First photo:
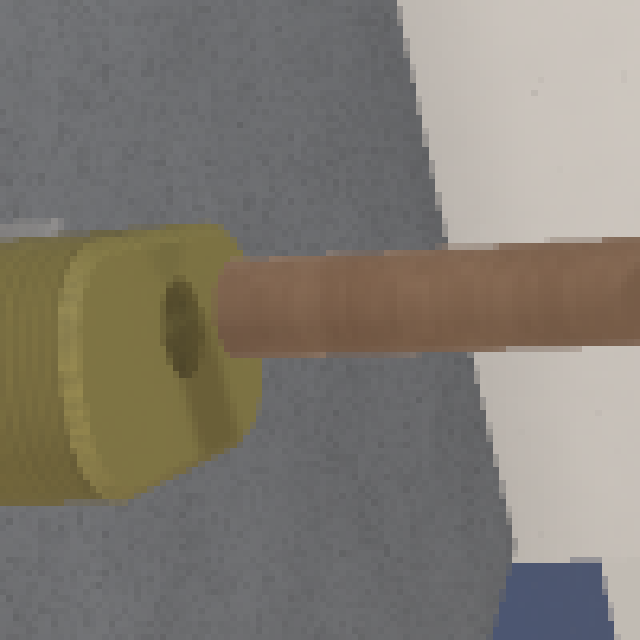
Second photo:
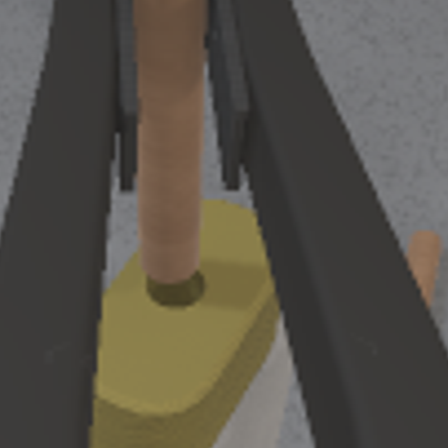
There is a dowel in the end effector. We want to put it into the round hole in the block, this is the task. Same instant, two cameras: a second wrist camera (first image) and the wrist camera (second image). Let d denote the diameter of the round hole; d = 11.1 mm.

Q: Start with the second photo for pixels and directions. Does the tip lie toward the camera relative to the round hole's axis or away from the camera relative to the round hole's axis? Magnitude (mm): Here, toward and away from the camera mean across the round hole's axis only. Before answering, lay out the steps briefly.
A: The second photo: tip at [169, 258], round hole at [175, 284]
The first photo: tip at [237, 309], round hole at [183, 328]
Let g be the gap along the axis, d the offset away from the second photo's camera, and s the offset to the right in the second photo
s ≈ -1.4 mm
In the second photo it looks 4.8 mm out along the axis: 0.62 g + 0.79 d = 4.8
In the first photo it looks 6.1 mm out along the axis: 0.91 g + 0.35 d + 0.21 s = 6.1
Solving: g = 6.7 mm, d = 0.8 mm
Final answer: away, 0.8 mm

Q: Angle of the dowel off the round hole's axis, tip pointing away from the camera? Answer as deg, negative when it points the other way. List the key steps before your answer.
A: If it were straight, the dowel would be seen about 39° from end-on
It's seen about 33° from end-on
Its rear end leans 39 - 33 = 6° toward the camera, so its tip points away from the camera
Final answer: 6

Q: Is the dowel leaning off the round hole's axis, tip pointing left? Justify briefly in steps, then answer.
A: Tip at [169, 258]
50 mm back along its center line: [168, 75]
If it were straight, that would be at [179, 51]
The difference has a component of 9.8 px left
At about 6.59 px/mm, that's 9.8 / 6.59 = 1.5 mm
Its rear end leans asin(1.5 / 50) = 2° that way, so its tip points right
Final answer: no
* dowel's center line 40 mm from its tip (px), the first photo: [588, 293]
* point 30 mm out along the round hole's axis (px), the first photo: [443, 309]
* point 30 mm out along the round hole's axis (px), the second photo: [182, 174]
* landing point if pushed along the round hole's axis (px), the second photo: [168, 280]
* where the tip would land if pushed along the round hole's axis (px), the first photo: [182, 313]

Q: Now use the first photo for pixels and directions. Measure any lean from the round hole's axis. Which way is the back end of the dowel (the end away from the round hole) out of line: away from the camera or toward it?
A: Toward it

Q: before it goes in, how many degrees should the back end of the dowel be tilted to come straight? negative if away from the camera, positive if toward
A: -6°
